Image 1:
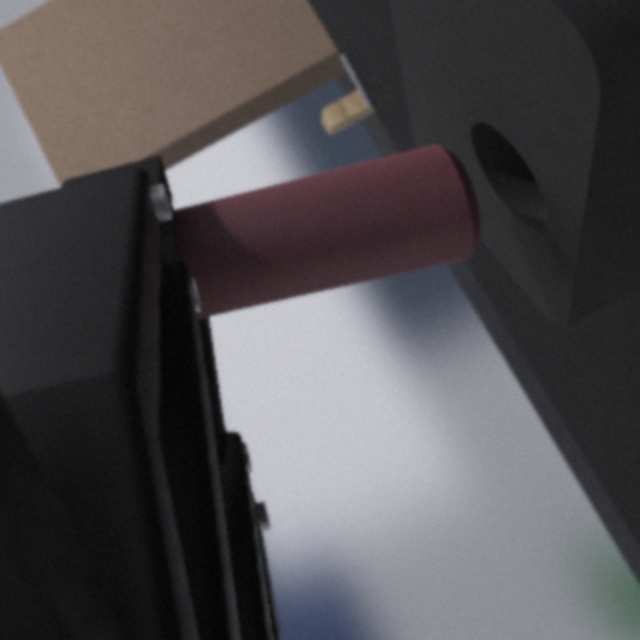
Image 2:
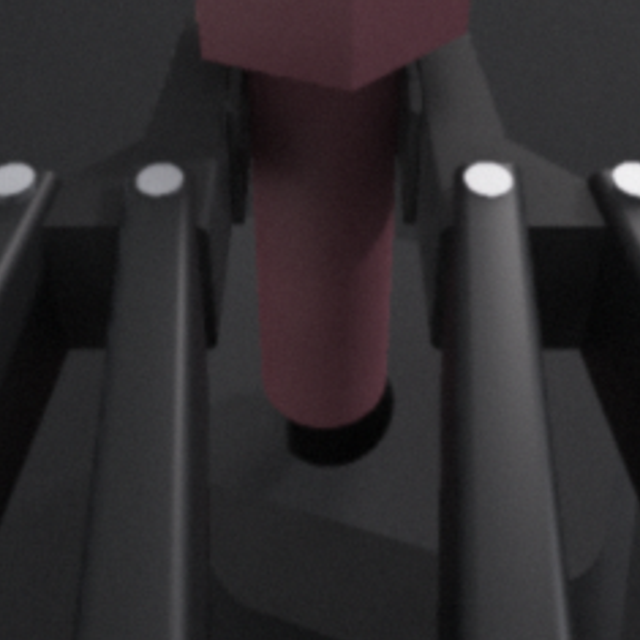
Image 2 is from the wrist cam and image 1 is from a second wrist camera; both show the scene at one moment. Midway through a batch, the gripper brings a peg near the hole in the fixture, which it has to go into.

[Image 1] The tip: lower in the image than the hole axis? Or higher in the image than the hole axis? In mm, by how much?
higher, 0.1 mm

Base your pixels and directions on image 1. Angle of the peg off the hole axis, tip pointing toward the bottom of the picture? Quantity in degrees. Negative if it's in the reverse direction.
14
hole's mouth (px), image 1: (507, 175)
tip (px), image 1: (461, 198)
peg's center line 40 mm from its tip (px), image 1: (232, 253)
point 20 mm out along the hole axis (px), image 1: (399, 231)
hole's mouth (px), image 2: (333, 405)
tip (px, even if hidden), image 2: (324, 380)
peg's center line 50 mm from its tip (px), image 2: (324, 141)
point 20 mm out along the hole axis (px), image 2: (308, 342)
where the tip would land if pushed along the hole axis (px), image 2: (334, 405)
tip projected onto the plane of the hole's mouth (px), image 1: (507, 175)
